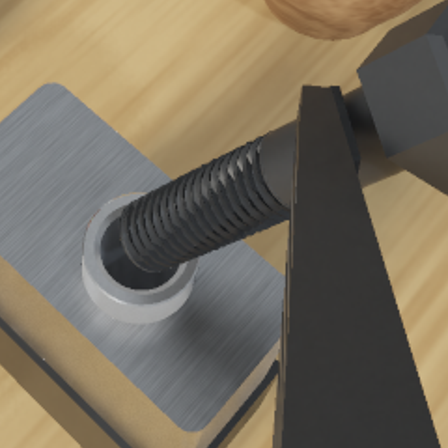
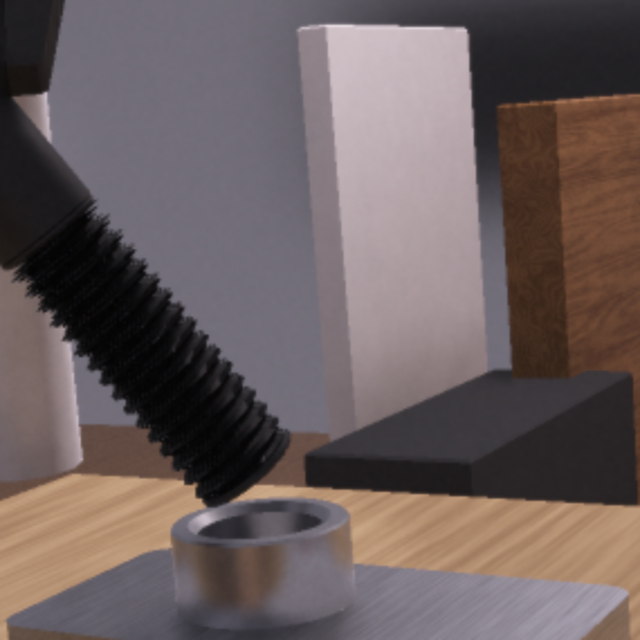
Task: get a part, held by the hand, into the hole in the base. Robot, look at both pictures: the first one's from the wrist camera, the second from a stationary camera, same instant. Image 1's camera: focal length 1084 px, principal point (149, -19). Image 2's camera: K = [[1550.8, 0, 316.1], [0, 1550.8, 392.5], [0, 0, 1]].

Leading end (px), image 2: (249, 471)
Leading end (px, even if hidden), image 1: (147, 235)
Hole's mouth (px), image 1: (141, 247)
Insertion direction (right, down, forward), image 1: [-0.06, 0.56, 0.83]
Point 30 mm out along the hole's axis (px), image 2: (241, 306)

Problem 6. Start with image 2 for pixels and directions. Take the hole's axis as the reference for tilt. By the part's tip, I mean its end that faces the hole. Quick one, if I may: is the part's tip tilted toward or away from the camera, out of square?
Away

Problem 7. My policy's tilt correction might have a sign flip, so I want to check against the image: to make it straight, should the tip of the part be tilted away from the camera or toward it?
The tip should be tilted toward the camera.
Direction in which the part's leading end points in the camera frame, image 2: [0.61, 0.75, 0.24]
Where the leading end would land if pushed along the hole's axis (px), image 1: (145, 247)
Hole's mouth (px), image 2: (259, 519)
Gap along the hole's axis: 7 mm

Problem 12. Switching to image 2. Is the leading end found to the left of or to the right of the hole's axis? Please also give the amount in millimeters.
1 mm left

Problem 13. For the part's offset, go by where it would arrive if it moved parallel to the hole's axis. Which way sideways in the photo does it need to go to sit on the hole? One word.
right
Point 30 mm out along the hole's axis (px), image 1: (150, 190)
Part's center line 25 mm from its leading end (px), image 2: (133, 334)
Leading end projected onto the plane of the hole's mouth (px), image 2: (253, 520)
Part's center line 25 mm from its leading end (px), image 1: (227, 199)
